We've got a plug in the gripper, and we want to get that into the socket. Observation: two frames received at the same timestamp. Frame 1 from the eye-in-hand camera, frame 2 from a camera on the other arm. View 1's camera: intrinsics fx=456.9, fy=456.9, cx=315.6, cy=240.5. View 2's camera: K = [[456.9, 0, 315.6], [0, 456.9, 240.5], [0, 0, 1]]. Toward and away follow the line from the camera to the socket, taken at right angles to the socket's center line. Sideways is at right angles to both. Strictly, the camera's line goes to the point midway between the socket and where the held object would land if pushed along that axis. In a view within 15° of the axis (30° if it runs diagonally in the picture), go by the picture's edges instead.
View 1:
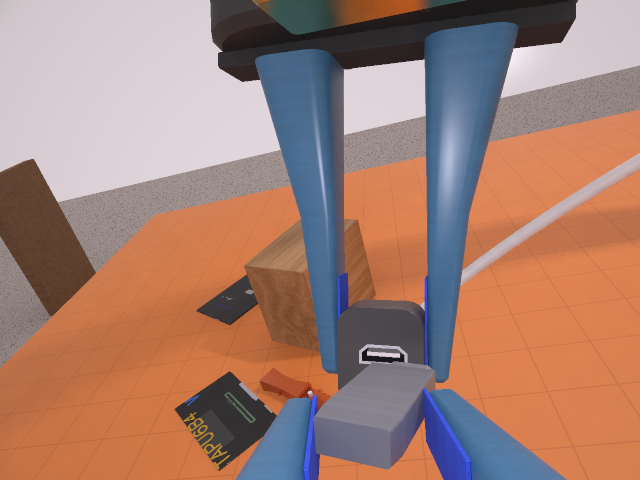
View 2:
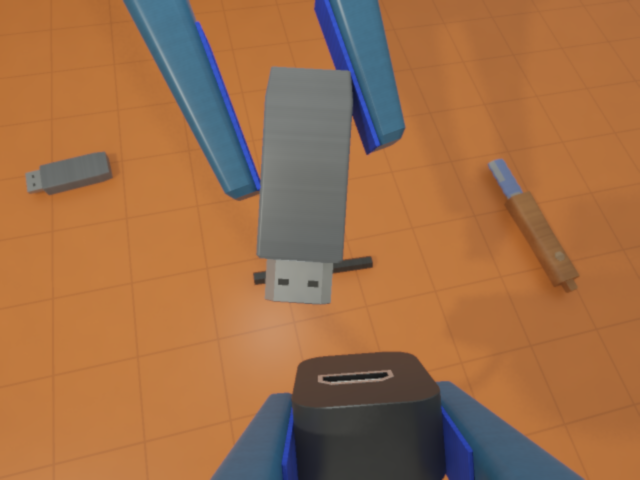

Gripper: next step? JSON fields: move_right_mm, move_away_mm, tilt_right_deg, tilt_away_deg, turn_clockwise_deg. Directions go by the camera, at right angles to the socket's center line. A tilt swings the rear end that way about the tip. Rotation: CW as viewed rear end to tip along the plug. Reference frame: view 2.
{"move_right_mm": 11.1, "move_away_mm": 1.4, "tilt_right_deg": -8, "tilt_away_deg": 1, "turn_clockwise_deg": 0}
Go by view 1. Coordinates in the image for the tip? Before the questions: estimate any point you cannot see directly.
(410, 370)
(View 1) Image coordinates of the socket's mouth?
(382, 355)
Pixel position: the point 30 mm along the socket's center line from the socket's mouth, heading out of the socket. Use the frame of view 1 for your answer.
(364, 387)
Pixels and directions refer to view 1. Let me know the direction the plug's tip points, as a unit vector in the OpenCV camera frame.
[0.44, -0.04, 0.90]
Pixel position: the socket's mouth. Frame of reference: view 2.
(355, 377)
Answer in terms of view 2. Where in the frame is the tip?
(297, 301)
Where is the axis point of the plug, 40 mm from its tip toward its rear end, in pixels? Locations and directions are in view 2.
(308, 111)
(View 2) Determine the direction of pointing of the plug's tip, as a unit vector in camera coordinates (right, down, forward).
[-0.06, 1.00, 0.04]
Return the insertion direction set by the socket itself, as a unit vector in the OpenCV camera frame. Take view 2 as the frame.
[0.08, 1.00, 0.02]
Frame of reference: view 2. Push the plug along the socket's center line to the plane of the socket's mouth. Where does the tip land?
(304, 383)
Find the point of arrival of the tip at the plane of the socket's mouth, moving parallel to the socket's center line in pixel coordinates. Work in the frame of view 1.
(416, 353)
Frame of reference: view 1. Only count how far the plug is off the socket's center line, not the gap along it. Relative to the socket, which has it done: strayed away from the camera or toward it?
toward
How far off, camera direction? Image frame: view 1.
5.8 mm too close to the camera.
